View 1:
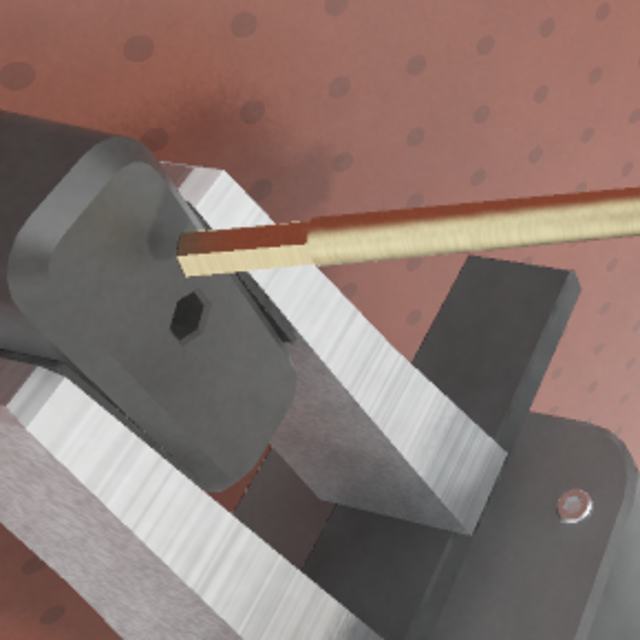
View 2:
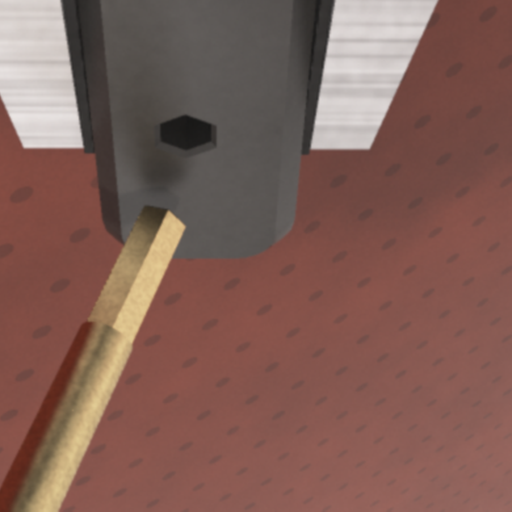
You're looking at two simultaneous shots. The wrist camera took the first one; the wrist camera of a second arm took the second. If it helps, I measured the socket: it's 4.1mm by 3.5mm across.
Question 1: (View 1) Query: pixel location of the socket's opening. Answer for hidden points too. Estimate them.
[190, 316]
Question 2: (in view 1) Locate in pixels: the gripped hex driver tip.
[186, 254]
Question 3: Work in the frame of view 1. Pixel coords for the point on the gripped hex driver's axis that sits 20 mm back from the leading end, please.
[446, 229]
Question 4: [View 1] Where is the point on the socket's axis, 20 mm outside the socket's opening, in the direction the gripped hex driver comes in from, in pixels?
[412, 372]
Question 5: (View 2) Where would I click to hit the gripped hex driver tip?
[162, 219]
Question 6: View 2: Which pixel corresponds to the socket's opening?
[185, 136]
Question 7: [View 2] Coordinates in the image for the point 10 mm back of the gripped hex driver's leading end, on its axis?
[106, 337]
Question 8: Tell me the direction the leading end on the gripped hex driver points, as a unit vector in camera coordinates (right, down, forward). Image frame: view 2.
[0.35, -0.70, 0.63]
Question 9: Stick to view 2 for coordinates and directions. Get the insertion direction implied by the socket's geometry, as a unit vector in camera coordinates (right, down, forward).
[-0.01, -0.74, 0.68]
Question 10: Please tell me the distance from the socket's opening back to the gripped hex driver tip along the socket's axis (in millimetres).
2
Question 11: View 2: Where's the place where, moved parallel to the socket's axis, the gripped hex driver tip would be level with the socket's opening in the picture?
[163, 196]
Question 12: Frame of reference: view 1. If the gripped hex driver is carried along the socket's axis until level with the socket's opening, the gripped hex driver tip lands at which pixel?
[164, 248]
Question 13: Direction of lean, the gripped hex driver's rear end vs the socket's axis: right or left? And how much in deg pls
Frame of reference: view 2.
20.7° left
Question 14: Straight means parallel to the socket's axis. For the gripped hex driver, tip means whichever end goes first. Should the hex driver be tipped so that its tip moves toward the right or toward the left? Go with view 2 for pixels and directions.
Its tip should move toward the left.
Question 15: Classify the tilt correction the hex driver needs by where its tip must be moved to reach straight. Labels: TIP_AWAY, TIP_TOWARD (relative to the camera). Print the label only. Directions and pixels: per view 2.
TIP_AWAY
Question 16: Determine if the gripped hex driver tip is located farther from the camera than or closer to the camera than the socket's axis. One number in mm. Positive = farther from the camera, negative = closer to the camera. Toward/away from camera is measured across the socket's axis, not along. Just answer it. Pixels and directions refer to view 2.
7
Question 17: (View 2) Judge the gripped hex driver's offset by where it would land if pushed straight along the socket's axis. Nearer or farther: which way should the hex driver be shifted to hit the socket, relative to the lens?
Nearer
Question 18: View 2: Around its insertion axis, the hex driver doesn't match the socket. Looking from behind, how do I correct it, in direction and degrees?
Counter-clockwise by 17.9°
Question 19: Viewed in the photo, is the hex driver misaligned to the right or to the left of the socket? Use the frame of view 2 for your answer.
Left
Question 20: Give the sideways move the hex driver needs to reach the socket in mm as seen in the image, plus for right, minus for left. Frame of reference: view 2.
+1 mm
